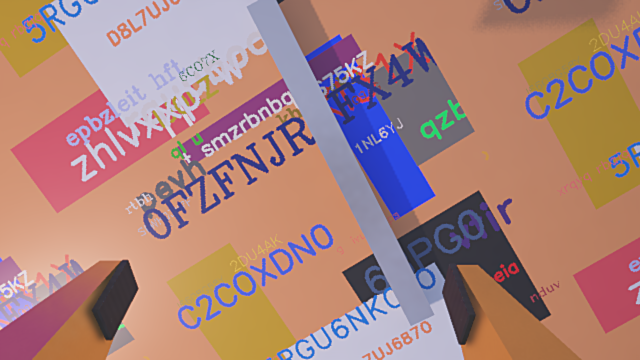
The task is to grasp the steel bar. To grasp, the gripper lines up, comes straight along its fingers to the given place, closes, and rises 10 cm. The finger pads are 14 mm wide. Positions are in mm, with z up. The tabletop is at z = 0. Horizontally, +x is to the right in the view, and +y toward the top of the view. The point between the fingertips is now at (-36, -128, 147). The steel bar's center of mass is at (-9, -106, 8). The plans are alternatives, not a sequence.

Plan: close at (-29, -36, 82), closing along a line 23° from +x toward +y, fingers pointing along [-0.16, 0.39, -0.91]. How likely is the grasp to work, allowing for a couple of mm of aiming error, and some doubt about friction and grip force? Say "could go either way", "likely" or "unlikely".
unlikely

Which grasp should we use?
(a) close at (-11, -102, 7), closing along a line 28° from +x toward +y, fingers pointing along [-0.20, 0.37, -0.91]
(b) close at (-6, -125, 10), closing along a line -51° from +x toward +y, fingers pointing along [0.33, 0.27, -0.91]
(a)

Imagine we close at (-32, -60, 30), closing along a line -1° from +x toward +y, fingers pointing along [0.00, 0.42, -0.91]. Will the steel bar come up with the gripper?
No

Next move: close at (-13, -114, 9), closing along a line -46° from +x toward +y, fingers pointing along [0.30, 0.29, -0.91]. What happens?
A finger hits the steel bar on the way in.

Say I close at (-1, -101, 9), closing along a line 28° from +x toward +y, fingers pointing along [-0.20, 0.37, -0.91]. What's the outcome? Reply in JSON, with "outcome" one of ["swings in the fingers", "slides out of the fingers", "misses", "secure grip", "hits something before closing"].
{"outcome": "secure grip"}

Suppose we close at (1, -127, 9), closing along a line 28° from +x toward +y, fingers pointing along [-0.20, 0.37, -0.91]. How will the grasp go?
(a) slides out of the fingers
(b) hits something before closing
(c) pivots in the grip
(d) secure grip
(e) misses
d
